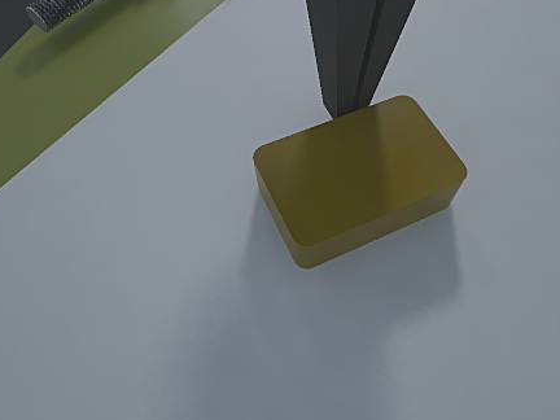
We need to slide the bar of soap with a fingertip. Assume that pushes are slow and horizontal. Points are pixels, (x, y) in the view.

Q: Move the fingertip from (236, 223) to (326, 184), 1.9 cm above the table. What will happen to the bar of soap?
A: It slides along with almost no turn.
